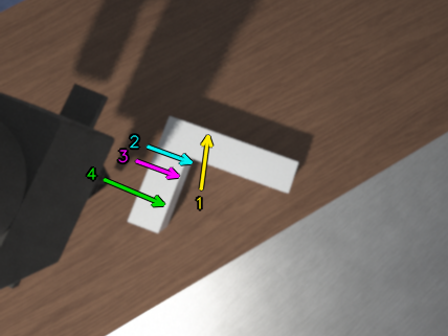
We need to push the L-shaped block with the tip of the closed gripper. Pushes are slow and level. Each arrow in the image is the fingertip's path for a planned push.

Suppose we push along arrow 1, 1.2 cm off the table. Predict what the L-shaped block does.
It slides along with almost no turn.
